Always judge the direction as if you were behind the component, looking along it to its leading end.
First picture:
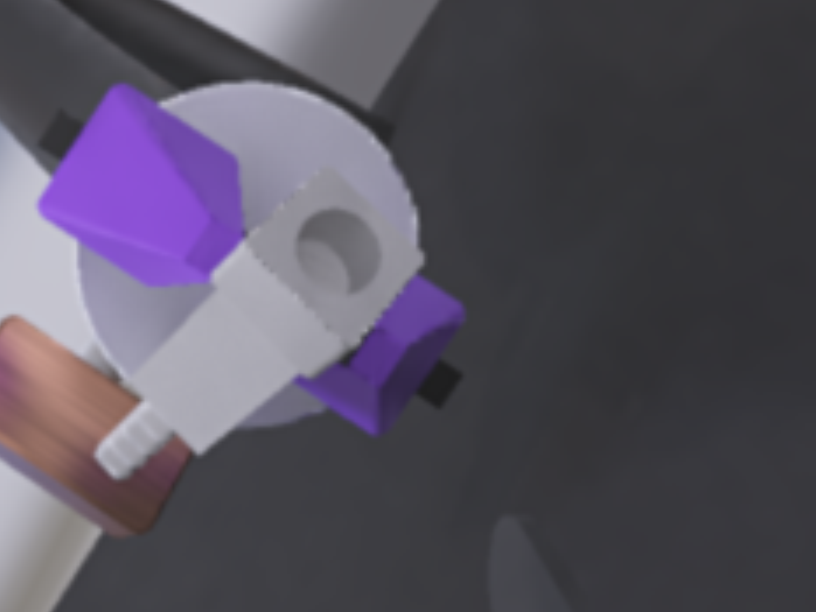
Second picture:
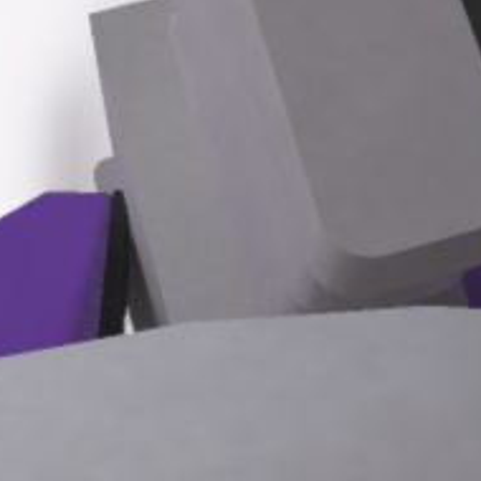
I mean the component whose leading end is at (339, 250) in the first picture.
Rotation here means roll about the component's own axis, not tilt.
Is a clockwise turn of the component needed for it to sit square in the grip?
yes
